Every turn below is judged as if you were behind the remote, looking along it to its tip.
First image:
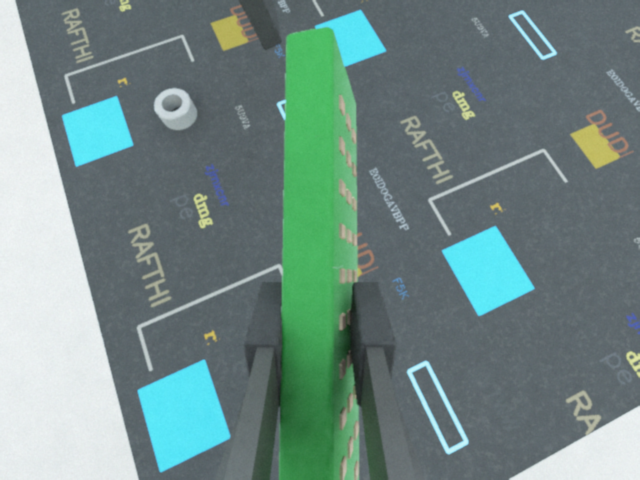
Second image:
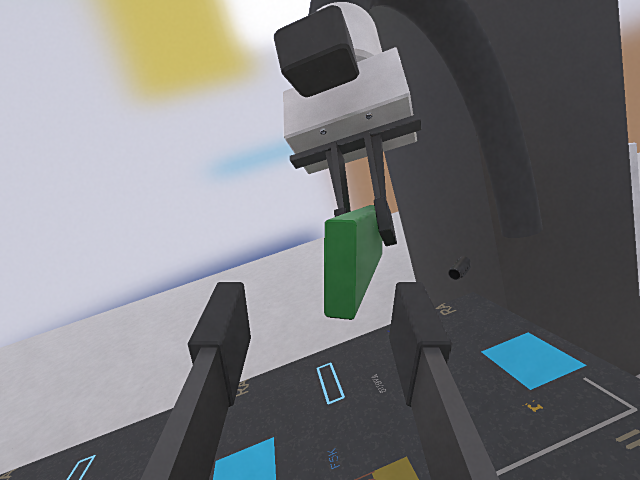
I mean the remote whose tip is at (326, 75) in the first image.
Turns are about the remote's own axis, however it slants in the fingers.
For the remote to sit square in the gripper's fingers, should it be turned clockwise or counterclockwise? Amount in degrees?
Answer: 15° clockwise
